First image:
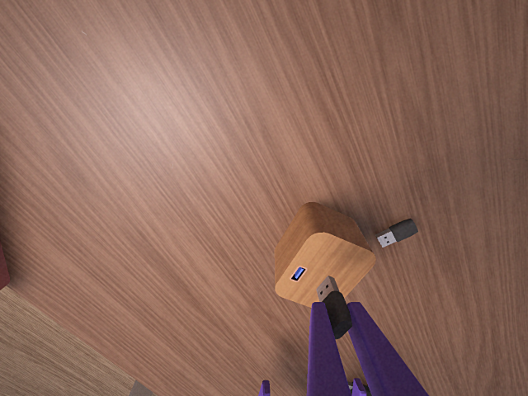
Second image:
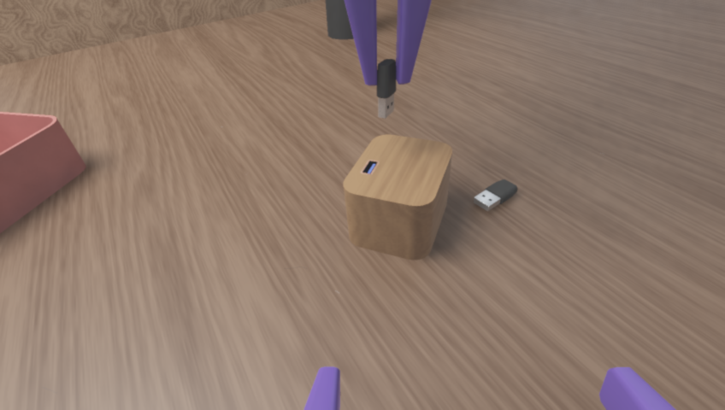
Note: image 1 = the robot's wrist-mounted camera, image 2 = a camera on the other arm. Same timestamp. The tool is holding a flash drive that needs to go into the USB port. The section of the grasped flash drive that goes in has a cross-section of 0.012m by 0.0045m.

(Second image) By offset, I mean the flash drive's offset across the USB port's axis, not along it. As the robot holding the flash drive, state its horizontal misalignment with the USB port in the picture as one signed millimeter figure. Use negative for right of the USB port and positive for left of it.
-10.4 mm

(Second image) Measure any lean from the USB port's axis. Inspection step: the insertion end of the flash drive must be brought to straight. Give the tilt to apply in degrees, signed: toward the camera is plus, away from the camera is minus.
-4°

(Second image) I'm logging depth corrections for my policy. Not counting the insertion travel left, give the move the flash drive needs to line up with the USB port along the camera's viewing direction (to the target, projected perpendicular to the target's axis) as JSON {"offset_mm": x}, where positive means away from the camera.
{"offset_mm": -17.7}

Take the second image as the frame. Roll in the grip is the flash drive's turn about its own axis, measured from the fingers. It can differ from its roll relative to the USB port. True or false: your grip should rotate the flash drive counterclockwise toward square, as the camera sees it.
True

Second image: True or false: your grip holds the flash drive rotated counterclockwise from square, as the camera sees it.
False

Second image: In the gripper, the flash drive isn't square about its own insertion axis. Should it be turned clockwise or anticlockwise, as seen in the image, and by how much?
anticlockwise, 30°
